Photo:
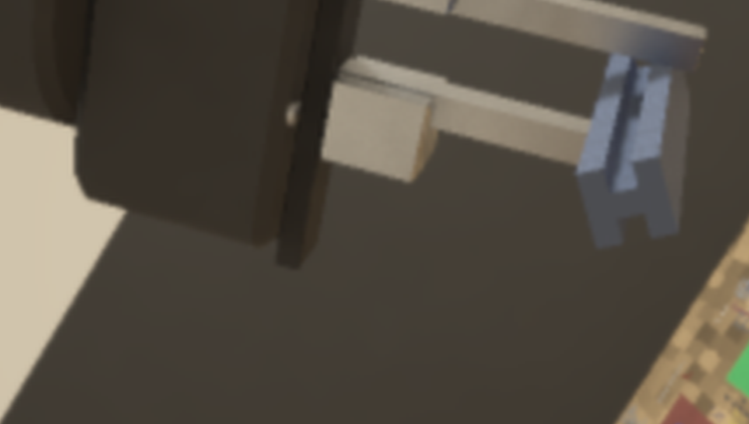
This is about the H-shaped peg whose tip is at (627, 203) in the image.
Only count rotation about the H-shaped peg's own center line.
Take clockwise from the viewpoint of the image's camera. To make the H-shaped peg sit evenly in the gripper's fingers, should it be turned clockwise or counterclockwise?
clockwise
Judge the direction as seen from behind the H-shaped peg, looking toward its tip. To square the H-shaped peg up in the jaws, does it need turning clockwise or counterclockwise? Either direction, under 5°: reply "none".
counterclockwise
